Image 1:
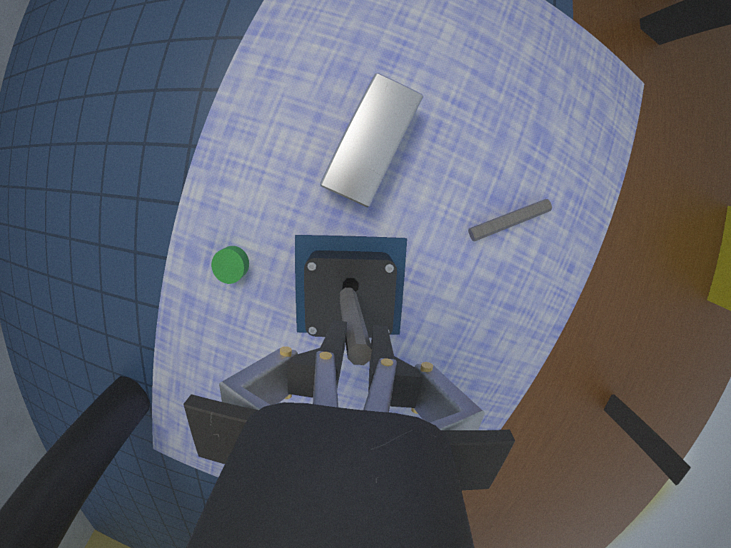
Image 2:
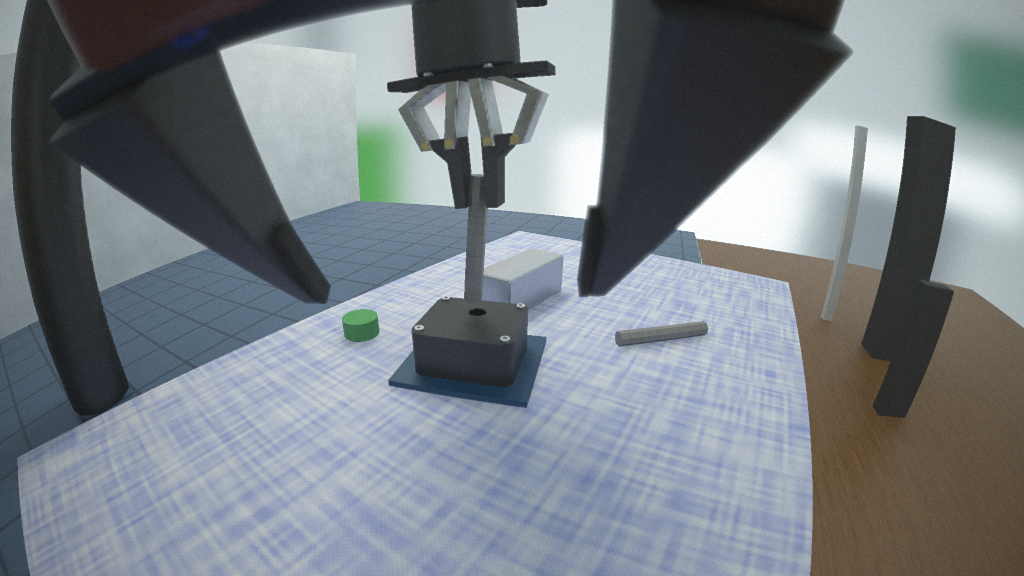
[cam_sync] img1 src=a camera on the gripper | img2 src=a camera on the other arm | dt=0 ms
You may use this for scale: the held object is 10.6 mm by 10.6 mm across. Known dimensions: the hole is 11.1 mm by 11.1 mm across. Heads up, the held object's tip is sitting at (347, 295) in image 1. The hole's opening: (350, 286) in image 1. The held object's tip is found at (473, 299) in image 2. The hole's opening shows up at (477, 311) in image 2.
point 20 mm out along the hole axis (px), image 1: (350, 295)
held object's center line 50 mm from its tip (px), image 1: (354, 327)
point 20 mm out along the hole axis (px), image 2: (476, 282)
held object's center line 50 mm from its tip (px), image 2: (477, 222)
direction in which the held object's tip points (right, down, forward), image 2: [-0.08, 0.92, 0.38]
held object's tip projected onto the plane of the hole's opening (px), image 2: (473, 313)
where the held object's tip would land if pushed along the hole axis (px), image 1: (347, 290)
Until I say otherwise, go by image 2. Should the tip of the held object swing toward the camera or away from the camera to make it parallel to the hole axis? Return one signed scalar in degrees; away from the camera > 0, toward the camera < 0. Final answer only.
-1
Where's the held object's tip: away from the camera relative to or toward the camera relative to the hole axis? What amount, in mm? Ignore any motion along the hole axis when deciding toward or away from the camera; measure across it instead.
toward, 2.6 mm
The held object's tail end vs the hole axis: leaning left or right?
right
